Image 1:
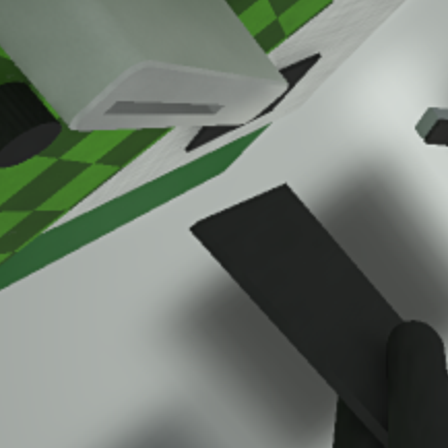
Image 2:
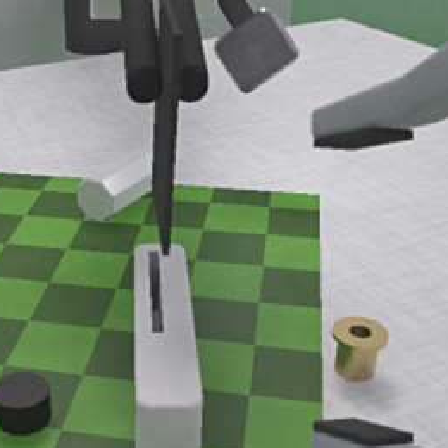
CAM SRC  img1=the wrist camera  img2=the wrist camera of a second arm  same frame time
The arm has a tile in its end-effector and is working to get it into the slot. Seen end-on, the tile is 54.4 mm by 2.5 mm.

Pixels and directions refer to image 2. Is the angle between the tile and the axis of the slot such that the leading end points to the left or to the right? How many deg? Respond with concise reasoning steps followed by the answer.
Leading end at (159,217)
50 mm back along its center line: (166,80)
If it were straight, that would be at (160,80)
The difference has a component of 6.0 px to the right
At about 3.09 px/mm, that's 6.0 / 3.09 = 1.9 mm
Its back end leans asin(1.9 / 50) = 2° that way, so its leading end points to the left
Answer: Left, 2 degrees
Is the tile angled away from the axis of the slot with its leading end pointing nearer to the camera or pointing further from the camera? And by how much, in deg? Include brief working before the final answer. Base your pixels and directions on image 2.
Leading end at (159,217)
50 mm back along its center line: (166,80)
If it were straight, that would be at (160,80)
The difference has a component of 0.3 px nearer to the camera
At about 0.95 px/mm, that's 0.3 / 0.95 = 0.3 mm
Its back end leans asin(0.3 / 50) = 0° that way
Answer: 0 degrees
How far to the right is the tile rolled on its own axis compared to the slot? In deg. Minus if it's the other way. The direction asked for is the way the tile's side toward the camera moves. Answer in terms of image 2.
3
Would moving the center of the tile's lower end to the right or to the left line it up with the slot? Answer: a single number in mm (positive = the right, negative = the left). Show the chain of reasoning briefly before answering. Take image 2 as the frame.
Leading end at (159,217), slot at (155,288)
Gap along the axis ≈ 25.6 mm
Pushed straight in, it lands at (159,278)
Its miss has a component of 3.5 px to the right
Scale that way ≈ 2.72 px/mm
Offset = 3.5 / 2.72 = 1.3 mm
Answer: -1.3
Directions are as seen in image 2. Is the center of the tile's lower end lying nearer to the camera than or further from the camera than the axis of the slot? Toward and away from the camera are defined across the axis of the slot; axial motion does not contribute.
Further
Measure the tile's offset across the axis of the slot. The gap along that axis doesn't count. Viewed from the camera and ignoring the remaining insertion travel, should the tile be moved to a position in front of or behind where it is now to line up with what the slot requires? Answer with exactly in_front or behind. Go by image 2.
in_front
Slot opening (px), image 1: (174,109)
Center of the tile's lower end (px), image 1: (245,201)
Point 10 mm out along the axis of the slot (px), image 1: (204,146)
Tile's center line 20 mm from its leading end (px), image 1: (305,271)
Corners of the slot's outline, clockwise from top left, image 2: (148,250), (158,250), (163,332), (151,332)
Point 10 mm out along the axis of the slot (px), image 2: (155,264)
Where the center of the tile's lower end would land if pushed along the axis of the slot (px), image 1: (166,104)
